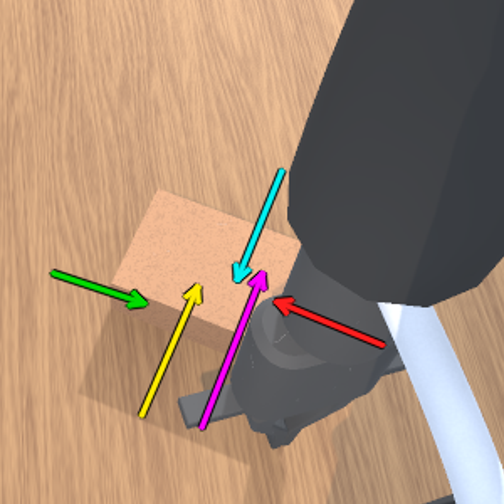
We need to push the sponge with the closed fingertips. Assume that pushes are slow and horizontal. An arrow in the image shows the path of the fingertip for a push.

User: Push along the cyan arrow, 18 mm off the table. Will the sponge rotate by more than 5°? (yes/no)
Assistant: yes
